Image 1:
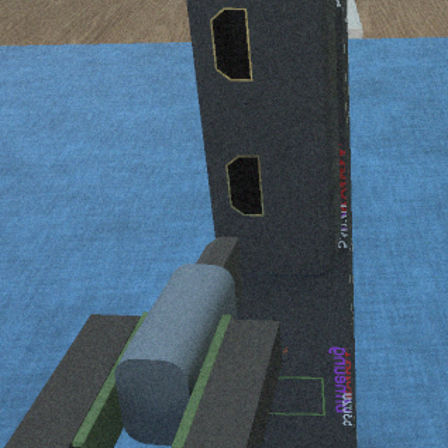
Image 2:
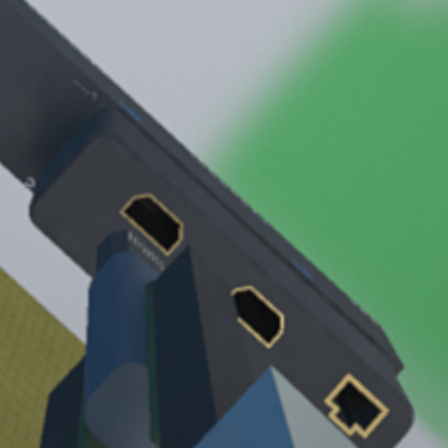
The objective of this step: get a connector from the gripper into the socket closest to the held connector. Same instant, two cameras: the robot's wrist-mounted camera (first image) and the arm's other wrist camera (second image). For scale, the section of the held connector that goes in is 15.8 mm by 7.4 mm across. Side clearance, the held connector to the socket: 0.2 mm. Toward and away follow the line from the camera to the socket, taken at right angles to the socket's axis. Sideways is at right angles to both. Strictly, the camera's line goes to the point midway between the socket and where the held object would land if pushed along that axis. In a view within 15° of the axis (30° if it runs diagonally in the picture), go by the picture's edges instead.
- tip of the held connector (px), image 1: [224, 266]
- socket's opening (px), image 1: [244, 186]
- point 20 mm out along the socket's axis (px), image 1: [228, 222]
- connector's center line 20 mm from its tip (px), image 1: [200, 313]
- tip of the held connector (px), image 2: [133, 257]
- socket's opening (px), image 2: [155, 221]
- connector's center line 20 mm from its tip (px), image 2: [138, 311]
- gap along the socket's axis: 0.0278 m
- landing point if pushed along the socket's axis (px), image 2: [133, 202]
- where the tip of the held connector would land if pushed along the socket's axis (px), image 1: [247, 212]
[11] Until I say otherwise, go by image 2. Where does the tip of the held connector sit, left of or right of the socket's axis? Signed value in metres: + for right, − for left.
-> -0.0054
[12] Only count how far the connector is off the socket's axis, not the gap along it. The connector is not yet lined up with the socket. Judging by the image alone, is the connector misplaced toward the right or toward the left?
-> Toward the left
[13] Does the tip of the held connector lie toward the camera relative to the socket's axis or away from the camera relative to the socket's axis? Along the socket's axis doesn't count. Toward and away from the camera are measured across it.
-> toward
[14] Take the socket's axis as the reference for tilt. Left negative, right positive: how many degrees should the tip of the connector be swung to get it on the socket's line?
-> 2.3°
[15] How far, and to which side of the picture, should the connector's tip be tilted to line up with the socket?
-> 2.3° to the right
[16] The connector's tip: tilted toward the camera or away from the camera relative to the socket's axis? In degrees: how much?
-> away, 0.1°
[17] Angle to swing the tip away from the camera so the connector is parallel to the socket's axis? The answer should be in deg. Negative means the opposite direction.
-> -0.1
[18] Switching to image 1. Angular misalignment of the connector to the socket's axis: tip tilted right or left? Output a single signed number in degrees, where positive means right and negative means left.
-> +2.2
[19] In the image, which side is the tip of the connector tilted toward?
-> Right
